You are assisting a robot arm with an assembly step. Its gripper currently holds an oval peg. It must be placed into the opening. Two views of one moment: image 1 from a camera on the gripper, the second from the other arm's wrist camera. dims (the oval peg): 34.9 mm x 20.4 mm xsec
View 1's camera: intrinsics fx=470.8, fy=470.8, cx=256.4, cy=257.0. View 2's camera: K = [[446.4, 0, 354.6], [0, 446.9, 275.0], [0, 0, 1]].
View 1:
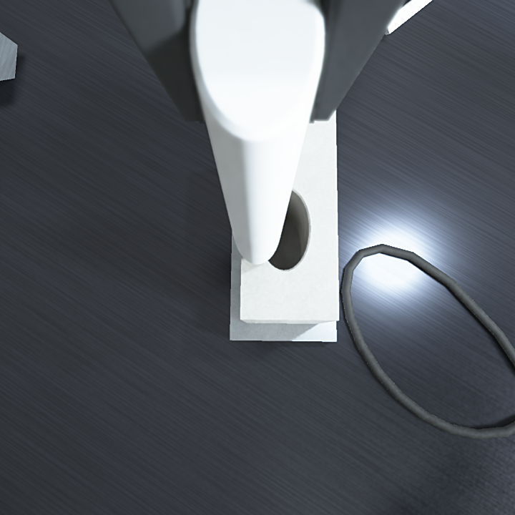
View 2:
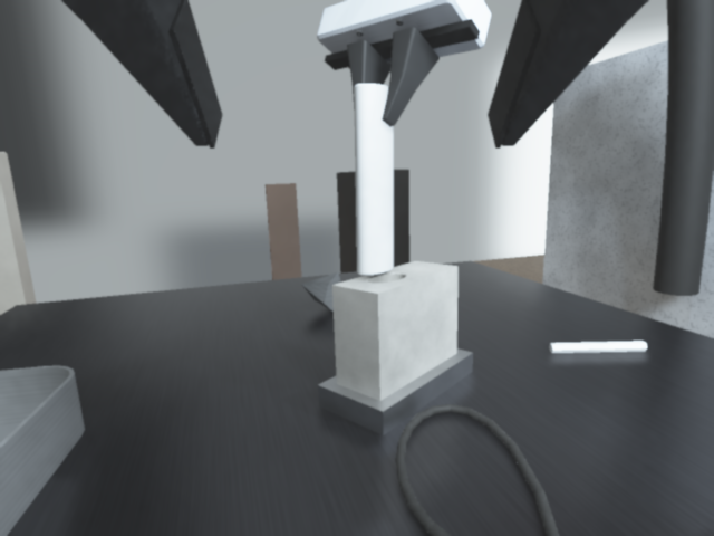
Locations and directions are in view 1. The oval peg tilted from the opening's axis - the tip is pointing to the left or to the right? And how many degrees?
1° left
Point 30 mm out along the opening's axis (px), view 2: [386, 236]
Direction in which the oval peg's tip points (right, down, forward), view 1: [0.00, 0.16, 0.99]
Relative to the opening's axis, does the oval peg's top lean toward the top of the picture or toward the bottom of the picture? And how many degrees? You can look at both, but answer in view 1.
0°
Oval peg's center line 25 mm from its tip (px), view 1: [256, 208]
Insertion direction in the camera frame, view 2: [0.03, 0.98, 0.22]
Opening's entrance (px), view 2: [386, 277]
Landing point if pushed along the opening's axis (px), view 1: [257, 225]
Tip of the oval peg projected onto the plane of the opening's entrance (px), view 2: [375, 275]
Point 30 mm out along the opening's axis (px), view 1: [287, 210]
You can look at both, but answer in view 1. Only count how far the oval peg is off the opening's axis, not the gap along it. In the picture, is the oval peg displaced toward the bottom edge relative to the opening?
No
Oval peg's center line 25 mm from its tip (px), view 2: [375, 238]
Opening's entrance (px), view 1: [284, 228]
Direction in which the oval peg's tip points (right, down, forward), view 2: [0.02, 0.97, 0.23]
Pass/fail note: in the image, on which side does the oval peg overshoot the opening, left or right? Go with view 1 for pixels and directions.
Left
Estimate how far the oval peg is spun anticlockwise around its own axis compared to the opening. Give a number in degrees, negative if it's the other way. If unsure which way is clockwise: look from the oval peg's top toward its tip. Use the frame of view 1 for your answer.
1
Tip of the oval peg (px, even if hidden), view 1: [256, 223]
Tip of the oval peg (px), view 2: [375, 271]
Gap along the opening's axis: 3.3 mm
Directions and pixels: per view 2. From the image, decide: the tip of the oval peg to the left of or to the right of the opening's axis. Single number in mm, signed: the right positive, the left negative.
-8.3
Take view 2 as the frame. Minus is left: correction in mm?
8.3 mm
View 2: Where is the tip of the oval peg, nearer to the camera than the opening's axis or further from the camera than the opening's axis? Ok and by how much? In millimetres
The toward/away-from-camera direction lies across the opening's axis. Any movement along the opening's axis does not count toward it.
8.1 mm further
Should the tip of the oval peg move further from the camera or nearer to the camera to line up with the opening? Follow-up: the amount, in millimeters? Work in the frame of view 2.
8.1 mm nearer
